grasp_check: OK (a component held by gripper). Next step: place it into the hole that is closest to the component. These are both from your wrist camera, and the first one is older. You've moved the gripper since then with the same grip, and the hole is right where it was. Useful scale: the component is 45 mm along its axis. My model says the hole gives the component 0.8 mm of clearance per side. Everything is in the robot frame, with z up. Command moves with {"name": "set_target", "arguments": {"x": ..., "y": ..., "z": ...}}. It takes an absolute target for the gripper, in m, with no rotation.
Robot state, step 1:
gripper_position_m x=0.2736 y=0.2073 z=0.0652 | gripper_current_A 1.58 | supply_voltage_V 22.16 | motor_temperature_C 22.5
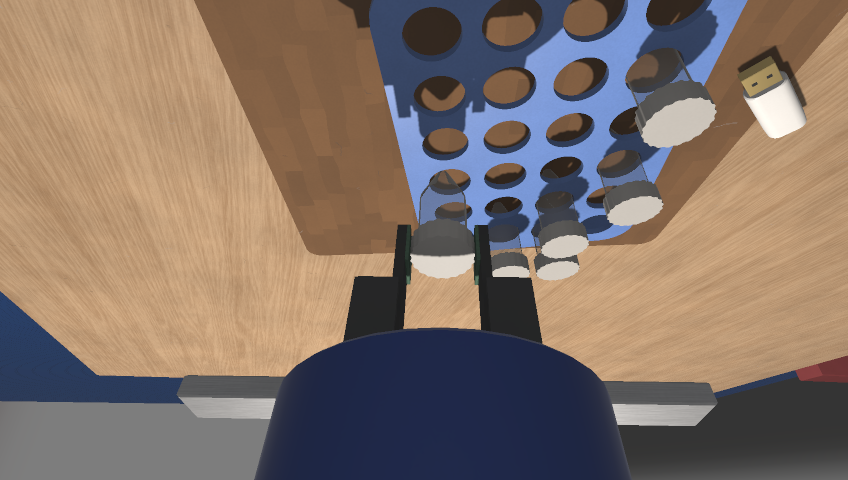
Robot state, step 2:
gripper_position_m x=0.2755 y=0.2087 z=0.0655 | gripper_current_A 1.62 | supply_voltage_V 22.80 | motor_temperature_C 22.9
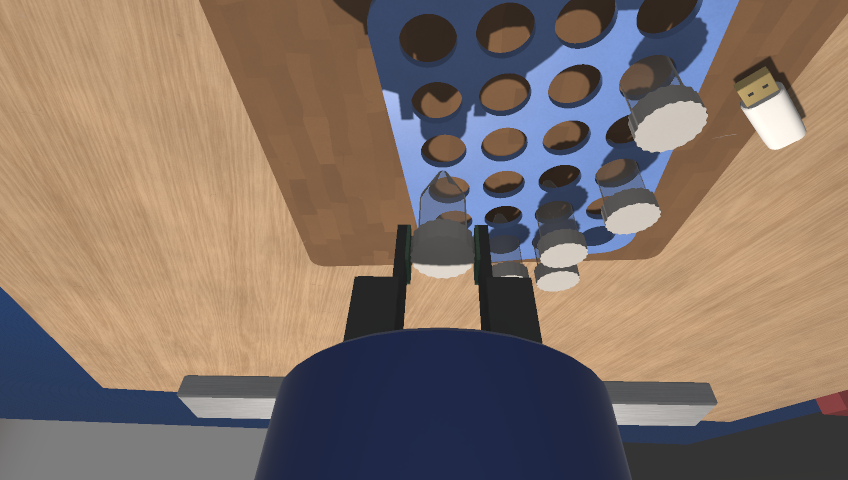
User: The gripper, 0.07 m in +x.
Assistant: {"name": "set_target", "arguments": {"x": 0.3455, "y": 0.2087, "z": 0.0655}}
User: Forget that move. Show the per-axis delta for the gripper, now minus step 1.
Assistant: x=0.0019 y=0.0014 z=0.0003
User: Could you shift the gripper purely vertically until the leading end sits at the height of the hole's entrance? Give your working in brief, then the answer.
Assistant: Now at x=0.2755 y=0.2087 z=0.0655
Move by x=0.0000 y=0.0000 z=-0.0107
x: 0.2755 + 0.0000 = 0.2755
y: 0.2087 + 0.0000 = 0.2087
z: 0.0655 - 0.0107 = 0.0548
Answer: {"name": "set_target", "arguments": {"x": 0.2755, "y": 0.2087, "z": 0.0548}}
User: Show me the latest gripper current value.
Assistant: 1.62 A
